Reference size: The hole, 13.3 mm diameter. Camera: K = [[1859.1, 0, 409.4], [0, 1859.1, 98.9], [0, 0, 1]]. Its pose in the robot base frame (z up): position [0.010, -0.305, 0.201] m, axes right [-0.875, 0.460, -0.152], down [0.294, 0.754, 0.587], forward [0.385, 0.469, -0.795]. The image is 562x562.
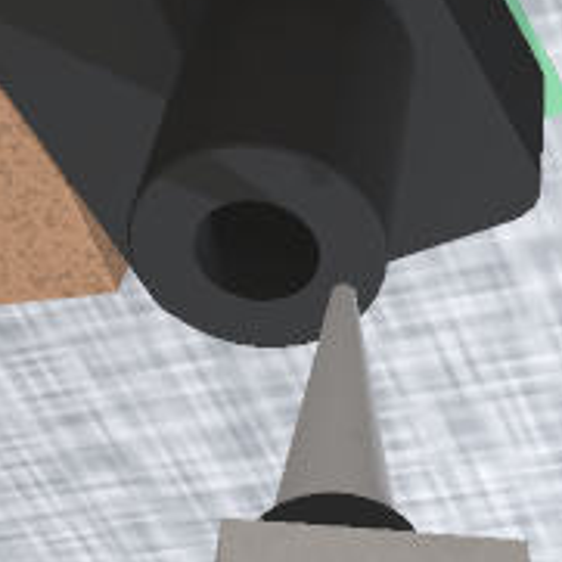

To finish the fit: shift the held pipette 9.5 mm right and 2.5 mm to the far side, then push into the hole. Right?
Not yet. That move goes the wrong way. Tilt the held pipette's rear end 5.0 deg left, pivoting on its tip. Move the held pipette 9.5 mm left and 2.5 mm to the far side. Then slide it straight in.

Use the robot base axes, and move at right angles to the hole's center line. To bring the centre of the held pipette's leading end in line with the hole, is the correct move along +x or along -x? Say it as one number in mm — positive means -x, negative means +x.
-9.0

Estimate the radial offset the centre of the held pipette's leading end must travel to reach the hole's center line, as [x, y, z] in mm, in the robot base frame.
[9.0, -4.0, 0.7]

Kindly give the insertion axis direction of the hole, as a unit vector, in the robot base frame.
[0.08, 0.00, -1.00]

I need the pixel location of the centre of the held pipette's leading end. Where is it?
(343, 293)

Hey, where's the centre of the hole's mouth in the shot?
(256, 251)

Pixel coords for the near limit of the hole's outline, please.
(265, 202)

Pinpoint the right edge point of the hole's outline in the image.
(319, 264)

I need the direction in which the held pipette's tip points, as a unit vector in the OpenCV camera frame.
[0.00, -0.57, 0.82]

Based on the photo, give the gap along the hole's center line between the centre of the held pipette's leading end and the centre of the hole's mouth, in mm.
6.5 mm

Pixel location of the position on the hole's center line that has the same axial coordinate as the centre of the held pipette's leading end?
(246, 292)

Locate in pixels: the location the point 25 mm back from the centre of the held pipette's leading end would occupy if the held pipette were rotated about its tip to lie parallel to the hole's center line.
(311, 475)

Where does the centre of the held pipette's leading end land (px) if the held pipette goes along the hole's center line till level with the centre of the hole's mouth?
(350, 252)
